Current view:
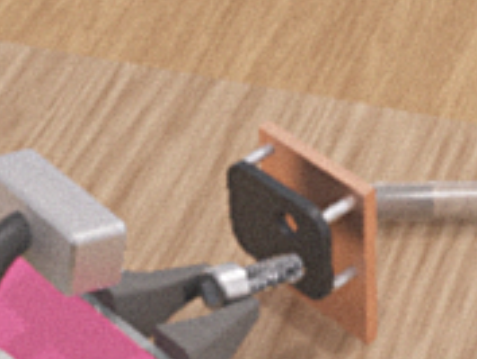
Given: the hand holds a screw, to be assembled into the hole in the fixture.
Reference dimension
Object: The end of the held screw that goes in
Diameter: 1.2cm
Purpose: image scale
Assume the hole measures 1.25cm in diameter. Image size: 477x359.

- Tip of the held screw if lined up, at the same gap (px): (271, 234)

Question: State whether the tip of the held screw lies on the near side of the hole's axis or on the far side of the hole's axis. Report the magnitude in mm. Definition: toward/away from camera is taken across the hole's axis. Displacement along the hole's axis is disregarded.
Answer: Can't tell exactly from this view: probably between 9.0 mm to the near side and 1.0 mm to the far side. I'd look again from closer, or from another side.
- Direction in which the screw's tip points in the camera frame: [0.77, -0.24, 0.59]

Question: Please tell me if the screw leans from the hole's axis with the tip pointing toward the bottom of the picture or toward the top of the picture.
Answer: Down

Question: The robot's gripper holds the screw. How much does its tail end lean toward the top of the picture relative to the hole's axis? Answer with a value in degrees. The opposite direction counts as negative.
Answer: +13
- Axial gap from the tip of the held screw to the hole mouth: 8.2 mm
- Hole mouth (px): (286, 224)
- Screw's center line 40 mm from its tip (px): (214, 291)
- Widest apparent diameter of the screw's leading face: 29 px
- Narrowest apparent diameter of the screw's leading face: 17 px
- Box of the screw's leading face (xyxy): [285, 252, 303, 280]
